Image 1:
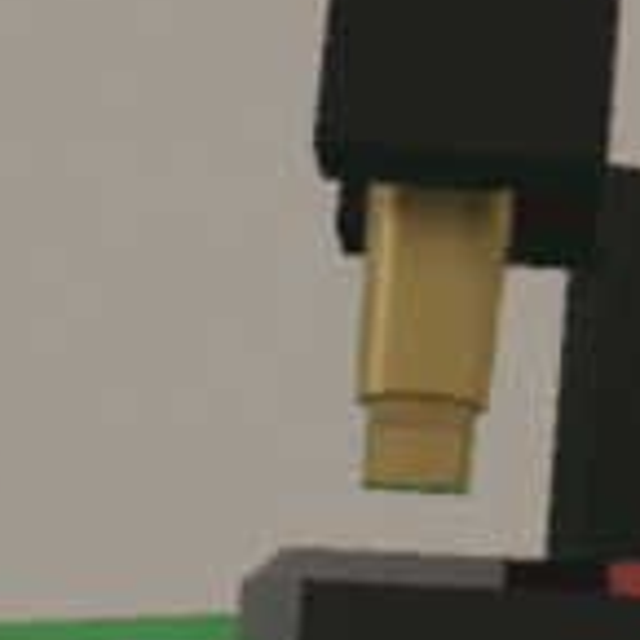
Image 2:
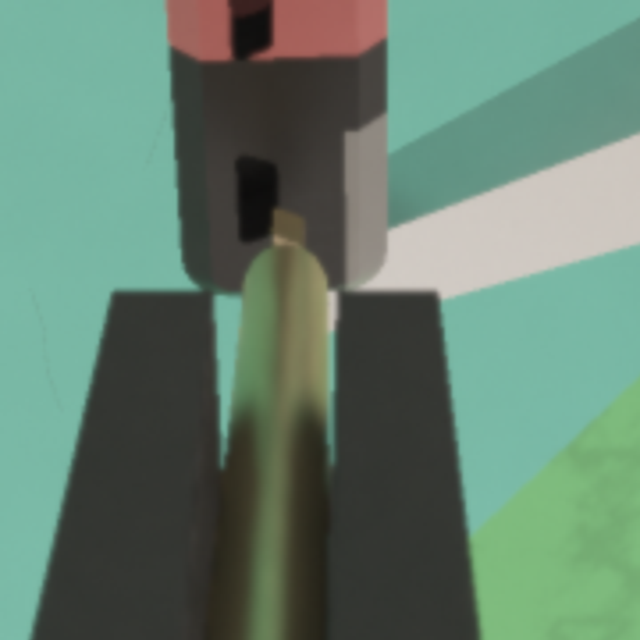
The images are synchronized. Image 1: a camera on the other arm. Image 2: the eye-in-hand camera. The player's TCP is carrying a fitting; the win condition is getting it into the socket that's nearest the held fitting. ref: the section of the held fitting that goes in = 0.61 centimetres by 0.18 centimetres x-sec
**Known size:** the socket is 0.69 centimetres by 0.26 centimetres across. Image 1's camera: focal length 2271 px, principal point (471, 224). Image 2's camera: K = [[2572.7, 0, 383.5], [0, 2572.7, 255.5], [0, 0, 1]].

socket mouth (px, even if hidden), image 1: (421, 570)
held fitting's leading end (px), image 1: (412, 488)
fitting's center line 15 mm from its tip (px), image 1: (438, 234)
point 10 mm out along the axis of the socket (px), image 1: (432, 393)
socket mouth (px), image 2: (257, 199)
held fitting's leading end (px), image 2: (288, 247)
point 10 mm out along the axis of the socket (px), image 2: (263, 300)
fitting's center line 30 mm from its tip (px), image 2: (270, 591)
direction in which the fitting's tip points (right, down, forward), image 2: [0.00, -0.59, 0.81]
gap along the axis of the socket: 4 mm
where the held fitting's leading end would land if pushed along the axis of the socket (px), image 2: (285, 206)
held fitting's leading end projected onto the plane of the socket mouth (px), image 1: (407, 565)

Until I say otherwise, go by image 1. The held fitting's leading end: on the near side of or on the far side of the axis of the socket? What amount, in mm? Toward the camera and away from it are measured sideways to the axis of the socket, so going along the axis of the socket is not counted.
near side, 2 mm

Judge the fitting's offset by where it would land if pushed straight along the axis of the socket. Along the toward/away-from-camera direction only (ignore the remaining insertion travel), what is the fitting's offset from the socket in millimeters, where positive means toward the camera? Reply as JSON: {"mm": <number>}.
{"mm": 2}

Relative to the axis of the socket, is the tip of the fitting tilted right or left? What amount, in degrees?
left, 1.9°

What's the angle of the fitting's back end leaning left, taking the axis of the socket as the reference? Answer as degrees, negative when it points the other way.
-1.9

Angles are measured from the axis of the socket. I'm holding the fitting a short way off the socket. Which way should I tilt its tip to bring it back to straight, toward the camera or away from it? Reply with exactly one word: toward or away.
away

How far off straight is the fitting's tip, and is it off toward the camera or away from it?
4.0°, toward the camera
